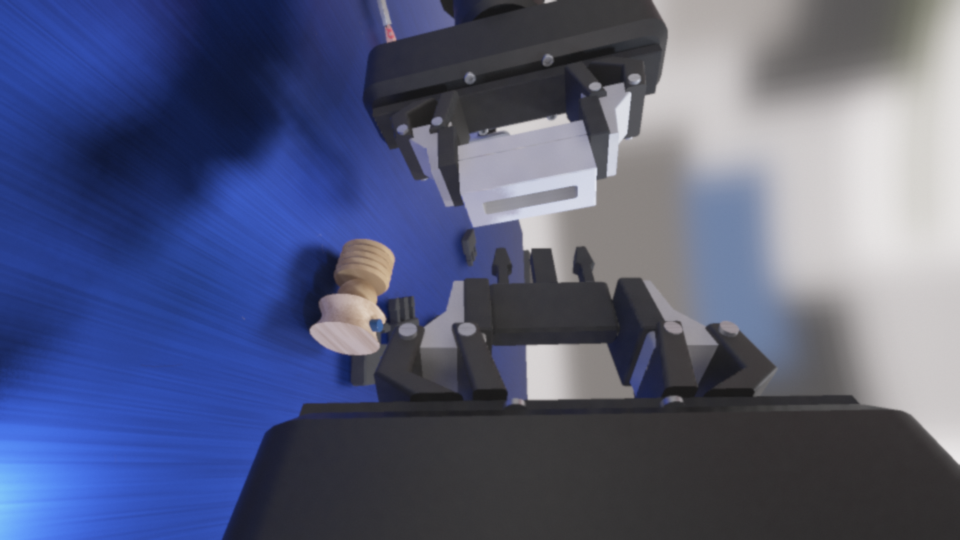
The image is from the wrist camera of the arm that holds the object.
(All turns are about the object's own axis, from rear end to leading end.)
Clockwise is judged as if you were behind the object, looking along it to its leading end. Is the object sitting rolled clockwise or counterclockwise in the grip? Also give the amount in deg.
Counterclockwise, 2°
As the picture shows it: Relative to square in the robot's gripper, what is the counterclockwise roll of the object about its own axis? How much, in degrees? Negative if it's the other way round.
2
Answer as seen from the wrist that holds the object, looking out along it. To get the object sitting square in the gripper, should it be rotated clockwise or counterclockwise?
Clockwise
